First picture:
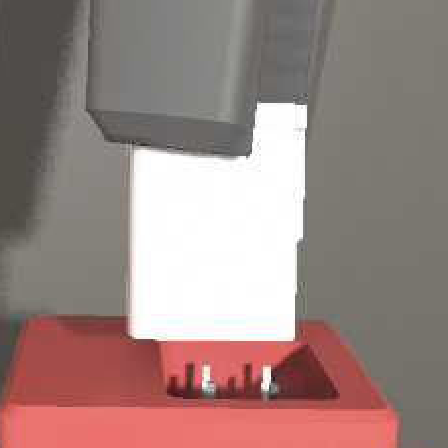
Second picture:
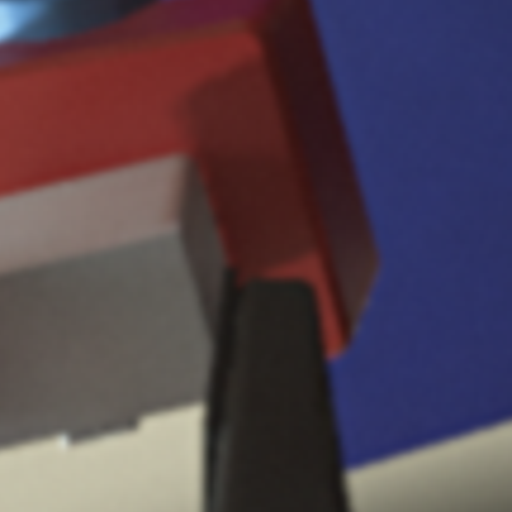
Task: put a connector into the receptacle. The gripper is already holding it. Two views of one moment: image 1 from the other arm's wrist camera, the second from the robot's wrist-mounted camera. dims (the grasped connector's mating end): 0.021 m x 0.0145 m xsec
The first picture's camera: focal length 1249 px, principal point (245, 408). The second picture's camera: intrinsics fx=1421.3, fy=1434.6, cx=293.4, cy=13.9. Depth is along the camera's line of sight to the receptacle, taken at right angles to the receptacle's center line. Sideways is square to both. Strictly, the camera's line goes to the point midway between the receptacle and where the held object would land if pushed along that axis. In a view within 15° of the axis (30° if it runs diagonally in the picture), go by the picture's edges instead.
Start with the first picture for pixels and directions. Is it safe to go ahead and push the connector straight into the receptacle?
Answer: Not yet. Tilt the connector's tail end 12° to the near side, pivoting on its leading end. Move the connector 0.38 cm right and 0.12 cm to the near side. Then slide it straight in.

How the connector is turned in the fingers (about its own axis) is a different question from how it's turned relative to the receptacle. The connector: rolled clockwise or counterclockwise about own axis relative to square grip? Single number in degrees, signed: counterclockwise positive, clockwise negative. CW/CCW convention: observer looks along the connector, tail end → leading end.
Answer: 17
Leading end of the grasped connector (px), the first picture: (204, 337)
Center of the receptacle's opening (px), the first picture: (243, 366)
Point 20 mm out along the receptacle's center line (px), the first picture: (252, 151)
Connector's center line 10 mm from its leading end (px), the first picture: (206, 231)
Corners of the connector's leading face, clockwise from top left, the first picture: (126, 334), (266, 336), (296, 341), (130, 339)
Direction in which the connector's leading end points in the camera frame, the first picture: [-0.02, 1.00, 0.08]
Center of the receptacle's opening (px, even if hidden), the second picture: (113, 271)
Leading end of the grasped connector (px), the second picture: (108, 246)
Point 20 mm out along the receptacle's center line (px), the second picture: (30, 382)
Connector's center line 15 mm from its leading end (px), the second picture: (81, 318)
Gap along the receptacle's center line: 0.23 cm
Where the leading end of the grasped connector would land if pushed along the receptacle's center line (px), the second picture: (117, 235)
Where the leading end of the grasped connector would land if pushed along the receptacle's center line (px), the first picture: (203, 361)

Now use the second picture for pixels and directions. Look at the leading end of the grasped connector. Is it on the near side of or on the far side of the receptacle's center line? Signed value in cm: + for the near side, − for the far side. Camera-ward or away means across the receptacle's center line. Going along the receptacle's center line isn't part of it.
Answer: 0.35

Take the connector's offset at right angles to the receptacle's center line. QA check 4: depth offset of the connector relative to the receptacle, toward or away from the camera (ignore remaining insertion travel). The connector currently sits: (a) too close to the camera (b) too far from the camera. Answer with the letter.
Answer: a

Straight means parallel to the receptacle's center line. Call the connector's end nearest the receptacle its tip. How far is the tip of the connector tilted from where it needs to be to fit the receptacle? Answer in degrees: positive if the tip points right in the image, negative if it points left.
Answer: -8°
